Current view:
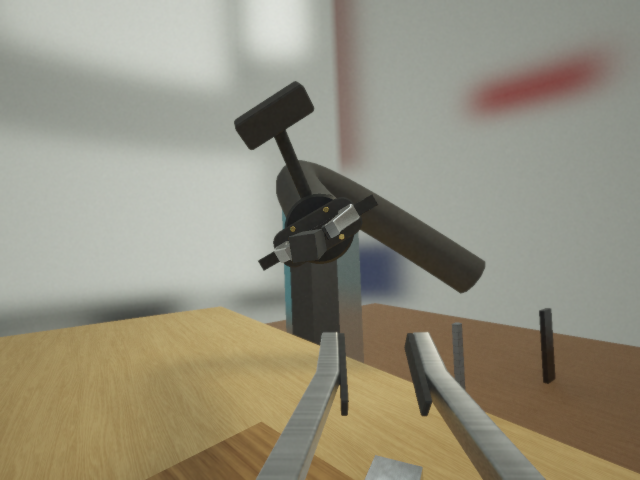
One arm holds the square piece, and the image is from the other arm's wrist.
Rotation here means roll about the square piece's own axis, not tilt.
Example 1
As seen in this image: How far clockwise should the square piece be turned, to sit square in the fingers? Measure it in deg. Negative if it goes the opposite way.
-21

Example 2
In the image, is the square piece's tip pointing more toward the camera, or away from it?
Toward

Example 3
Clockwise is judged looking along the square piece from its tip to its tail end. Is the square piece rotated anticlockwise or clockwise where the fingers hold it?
Clockwise
